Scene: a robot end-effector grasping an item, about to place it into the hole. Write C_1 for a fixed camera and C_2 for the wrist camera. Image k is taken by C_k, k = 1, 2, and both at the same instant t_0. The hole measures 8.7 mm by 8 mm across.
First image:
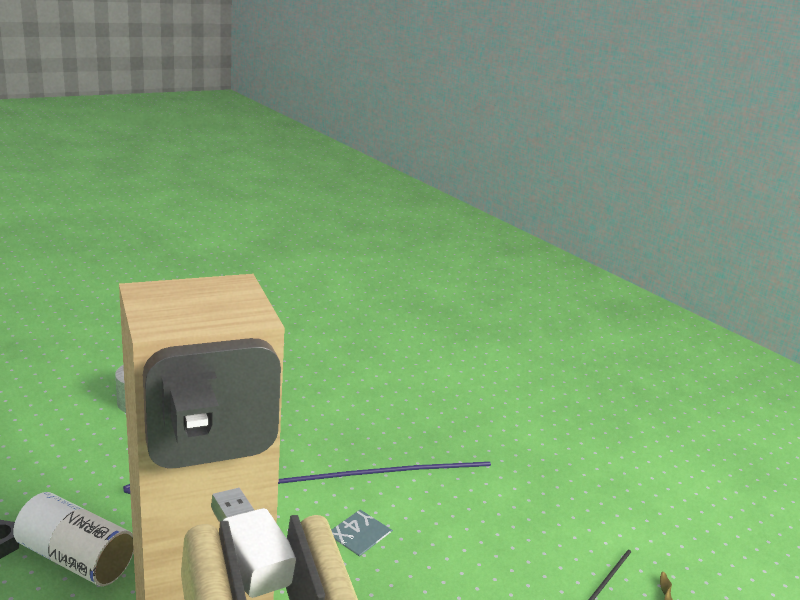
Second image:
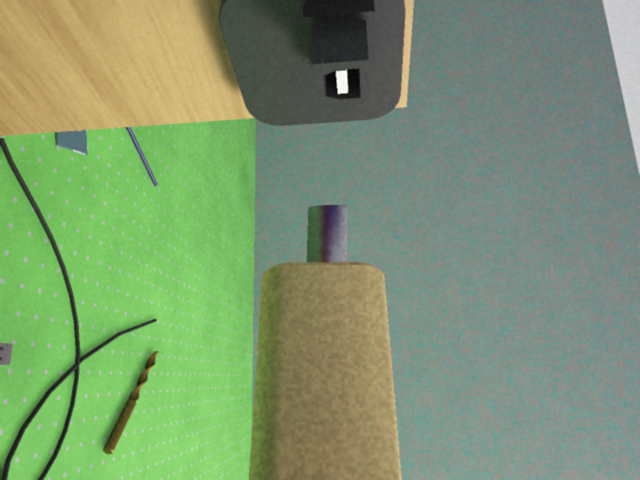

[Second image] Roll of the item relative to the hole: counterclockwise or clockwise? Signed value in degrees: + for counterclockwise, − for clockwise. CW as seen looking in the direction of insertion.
-5
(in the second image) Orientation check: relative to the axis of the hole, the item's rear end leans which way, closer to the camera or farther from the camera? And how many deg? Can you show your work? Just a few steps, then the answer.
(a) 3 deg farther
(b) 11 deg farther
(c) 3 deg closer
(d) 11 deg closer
Tip at (327, 212)
10 mm back along its center line: (326, 261)
If it were straight, that would be at (327, 257)
The difference has a component of 4.7 px farther from the camera
At about 2.44 px/mm, that's 4.7 / 2.44 = 1.9 mm
Its rear end leans asin(1.9 / 10) = 11° that way, so its tip points closer to the camera
Answer: b
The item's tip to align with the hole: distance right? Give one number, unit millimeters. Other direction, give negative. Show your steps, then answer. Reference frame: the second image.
Tip at (327, 212), hole at (342, 84)
Gap along the axis ≈ 32.7 mm
Pushed straight in, it lands at (326, 91)
Its miss has a component of 15.6 px left
Scale that way ≈ 4.43 px/mm
Offset = 15.6 / 4.43 = 3.5 mm
Answer: +3.5
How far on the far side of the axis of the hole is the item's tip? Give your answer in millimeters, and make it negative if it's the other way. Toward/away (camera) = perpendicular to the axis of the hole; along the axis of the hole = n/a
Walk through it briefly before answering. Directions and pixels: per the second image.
The second image: tip at (327, 212), hole at (342, 84)
The first image: tip at (224, 500), hole at (198, 425)
Let g be the gap along the axis, d the offset away from the second image's camera, and s the offset to the right in the second image
s ≈ -3.5 mm
In the second image it looks 23.6 mm out along the axis: 0.69 g + 0.73 d + 0.02 s = 23.6
In the first image it looks 0.6 mm across the axis (right is positive): 0.96 d + 0.29 s = 0.6
Solving: g = 32.5 mm, d = 1.7 mm
Answer: +1.7
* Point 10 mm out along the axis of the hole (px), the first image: (204, 443)
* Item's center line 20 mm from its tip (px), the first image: (254, 547)
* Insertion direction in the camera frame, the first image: [-0.38, -0.42, 0.82]
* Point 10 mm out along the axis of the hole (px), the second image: (343, 118)
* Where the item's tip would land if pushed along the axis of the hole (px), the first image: (203, 434)
